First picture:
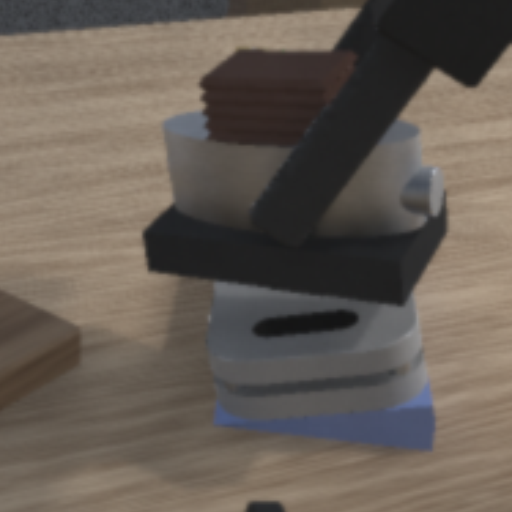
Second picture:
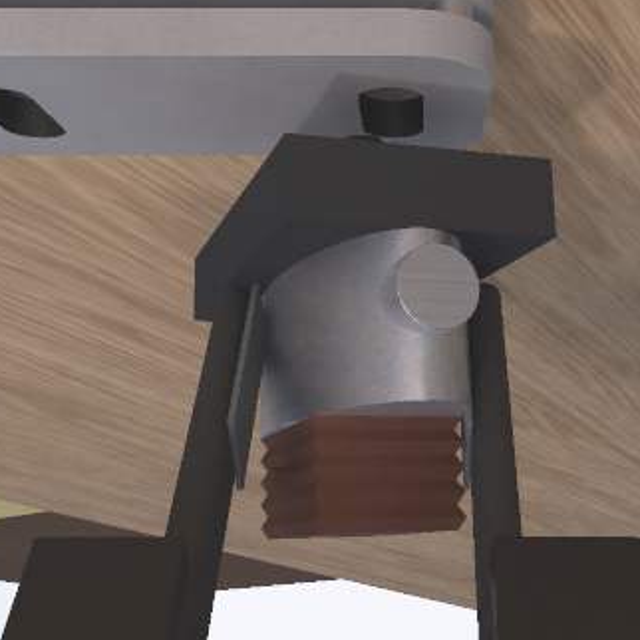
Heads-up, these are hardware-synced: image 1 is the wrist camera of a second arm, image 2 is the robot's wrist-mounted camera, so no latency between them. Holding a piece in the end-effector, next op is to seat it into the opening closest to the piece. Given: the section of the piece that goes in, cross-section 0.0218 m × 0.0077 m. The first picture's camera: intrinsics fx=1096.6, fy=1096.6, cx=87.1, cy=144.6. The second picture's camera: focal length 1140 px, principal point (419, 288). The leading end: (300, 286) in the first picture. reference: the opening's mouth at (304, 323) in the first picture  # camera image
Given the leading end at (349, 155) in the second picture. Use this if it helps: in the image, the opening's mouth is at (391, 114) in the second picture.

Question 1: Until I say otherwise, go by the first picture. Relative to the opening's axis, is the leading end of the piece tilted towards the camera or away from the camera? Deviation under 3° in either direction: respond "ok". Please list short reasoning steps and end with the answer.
Leading end at (300, 286)
50 mm back along its center line: (277, 70)
If it were straight, that would be at (259, 70)
The difference has a component of 2.8 px towards the camera
At about 1.33 px/mm, that's 2.8 / 1.33 = 2.1 mm
Its rear end leans asin(2.1 / 50) = 2° that way, so its leading end points away from the camera
Final answer: ok
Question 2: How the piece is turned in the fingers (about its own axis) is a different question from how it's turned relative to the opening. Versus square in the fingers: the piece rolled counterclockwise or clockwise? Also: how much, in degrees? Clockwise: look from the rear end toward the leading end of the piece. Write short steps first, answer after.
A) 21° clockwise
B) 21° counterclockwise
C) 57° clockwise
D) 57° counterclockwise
Across its leading end, its midline runs from (265, 282) to (335, 291)
Square in the fingers, that would run from (263, 288) to (338, 284)
So it's rolled about 21° clockwise
Final answer: A
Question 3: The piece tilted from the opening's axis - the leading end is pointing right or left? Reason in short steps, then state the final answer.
Leading end at (300, 286)
50 mm back along its center line: (277, 70)
If it were straight, that would be at (259, 70)
The difference has a component of 17.5 px right
At about 4.98 px/mm, that's 17.5 / 4.98 = 3.5 mm
Its rear end leans asin(3.5 / 50) = 4° that way, so its leading end points left
Final answer: left
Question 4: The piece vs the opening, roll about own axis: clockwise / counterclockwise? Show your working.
Across its leading end, its midline runs from (265, 282) to (335, 291)
Matched to the opening, that would run from (263, 288) to (338, 284)
So it's rolled about 21° clockwise
Final answer: clockwise
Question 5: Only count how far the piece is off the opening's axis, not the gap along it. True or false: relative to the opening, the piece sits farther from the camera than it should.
True
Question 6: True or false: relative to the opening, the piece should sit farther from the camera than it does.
False
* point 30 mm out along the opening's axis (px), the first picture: (281, 196)
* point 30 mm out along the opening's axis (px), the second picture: (391, 328)
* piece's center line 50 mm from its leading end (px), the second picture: (357, 524)
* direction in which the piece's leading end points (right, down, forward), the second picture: [-0.04, -0.97, 0.23]
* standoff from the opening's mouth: 5.9 mm
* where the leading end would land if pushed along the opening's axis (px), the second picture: (349, 114)
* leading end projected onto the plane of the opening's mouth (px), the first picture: (304, 310)
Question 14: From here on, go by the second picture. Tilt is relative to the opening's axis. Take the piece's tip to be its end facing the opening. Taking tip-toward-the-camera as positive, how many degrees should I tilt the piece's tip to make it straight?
4 degrees
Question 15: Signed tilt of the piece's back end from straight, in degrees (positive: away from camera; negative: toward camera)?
-4°
